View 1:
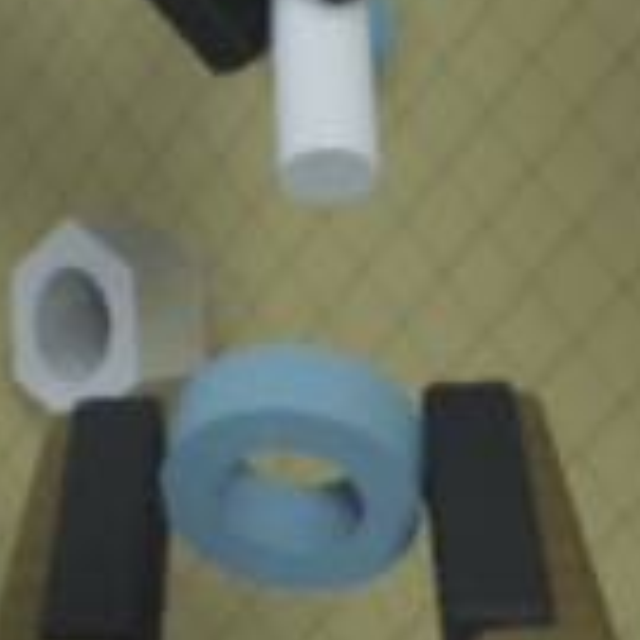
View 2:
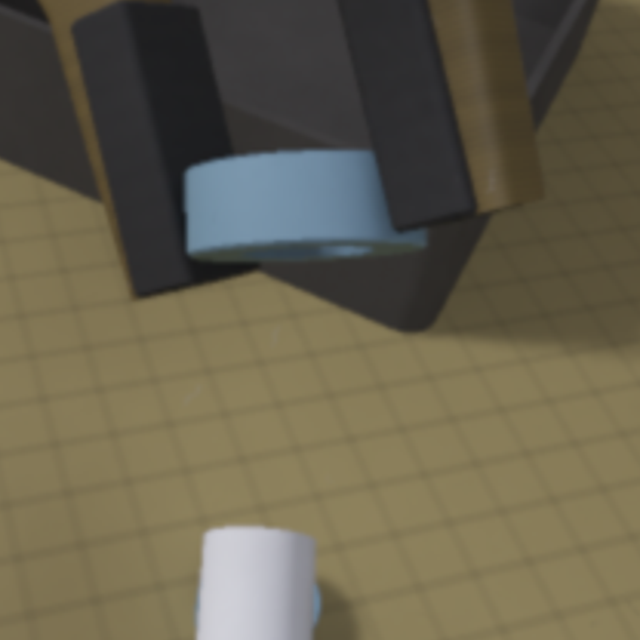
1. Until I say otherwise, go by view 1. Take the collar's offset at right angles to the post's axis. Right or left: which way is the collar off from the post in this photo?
It's off to the left.
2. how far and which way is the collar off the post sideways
3.4 mm left
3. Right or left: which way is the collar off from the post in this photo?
It's off to the left.
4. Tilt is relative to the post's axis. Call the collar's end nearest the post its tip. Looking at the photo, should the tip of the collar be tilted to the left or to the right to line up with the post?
To the left.
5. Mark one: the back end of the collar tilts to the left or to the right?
left
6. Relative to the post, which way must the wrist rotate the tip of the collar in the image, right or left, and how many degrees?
Left, 8 degrees
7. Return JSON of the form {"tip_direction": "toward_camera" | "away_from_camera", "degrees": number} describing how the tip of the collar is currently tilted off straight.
{"tip_direction": "away_from_camera", "degrees": 18}
